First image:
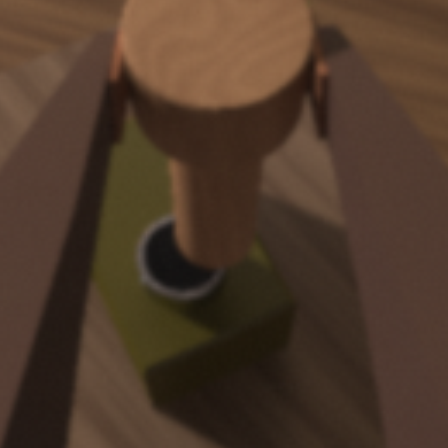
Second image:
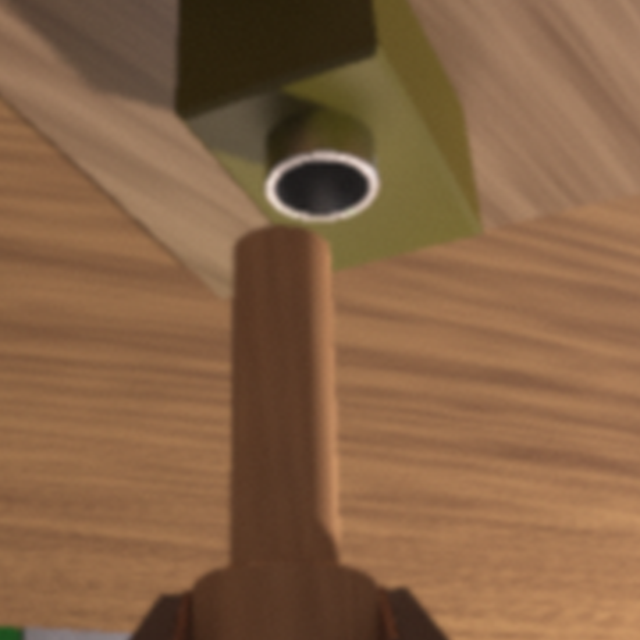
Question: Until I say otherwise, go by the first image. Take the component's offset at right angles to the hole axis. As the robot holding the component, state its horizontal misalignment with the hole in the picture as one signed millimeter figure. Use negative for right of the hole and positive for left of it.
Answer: -7.6 mm

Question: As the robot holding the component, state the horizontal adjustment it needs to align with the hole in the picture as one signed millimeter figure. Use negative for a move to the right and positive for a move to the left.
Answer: +7.6 mm
